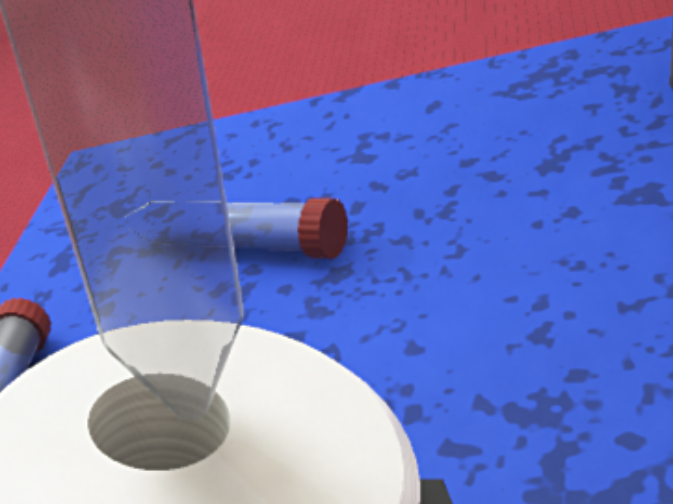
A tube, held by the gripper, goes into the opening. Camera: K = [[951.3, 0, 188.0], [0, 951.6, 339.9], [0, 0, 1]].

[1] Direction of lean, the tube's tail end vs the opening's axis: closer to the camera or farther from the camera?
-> Closer
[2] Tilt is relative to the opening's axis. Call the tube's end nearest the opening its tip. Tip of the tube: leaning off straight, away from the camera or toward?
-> Away
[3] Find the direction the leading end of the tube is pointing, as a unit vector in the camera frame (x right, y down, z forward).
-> [0.16, 0.73, 0.66]
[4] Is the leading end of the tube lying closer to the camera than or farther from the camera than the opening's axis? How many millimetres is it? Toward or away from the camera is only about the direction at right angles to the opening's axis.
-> 0.2 mm farther
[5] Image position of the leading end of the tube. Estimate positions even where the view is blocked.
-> (191, 408)
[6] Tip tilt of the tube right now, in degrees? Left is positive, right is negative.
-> -9°
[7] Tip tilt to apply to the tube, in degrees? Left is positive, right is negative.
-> +9°
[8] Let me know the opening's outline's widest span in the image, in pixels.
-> 143
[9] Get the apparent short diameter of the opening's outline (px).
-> 97
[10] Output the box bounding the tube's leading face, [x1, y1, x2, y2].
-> [175, 396, 208, 420]
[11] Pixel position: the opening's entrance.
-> (159, 419)
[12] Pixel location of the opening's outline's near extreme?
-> (158, 470)
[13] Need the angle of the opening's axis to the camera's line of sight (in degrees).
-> 47
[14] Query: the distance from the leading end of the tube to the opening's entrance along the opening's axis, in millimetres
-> 1.7
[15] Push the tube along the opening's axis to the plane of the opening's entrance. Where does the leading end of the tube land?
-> (192, 417)
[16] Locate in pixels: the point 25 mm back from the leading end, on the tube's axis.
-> (158, 265)
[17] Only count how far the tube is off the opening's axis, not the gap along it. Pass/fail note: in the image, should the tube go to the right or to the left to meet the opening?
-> To the left
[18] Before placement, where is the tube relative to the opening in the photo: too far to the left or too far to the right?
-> It's too far to the right.
